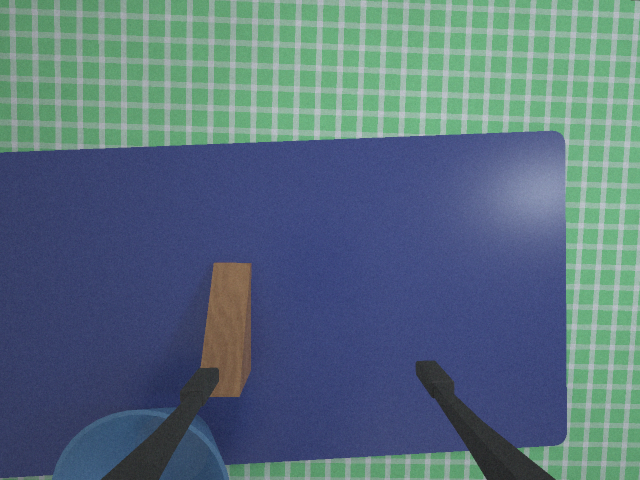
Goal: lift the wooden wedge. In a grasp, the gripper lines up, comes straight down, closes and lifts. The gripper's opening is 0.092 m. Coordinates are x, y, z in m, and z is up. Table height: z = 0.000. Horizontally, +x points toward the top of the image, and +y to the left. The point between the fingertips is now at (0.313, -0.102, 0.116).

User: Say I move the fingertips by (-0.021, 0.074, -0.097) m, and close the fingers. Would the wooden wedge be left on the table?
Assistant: No
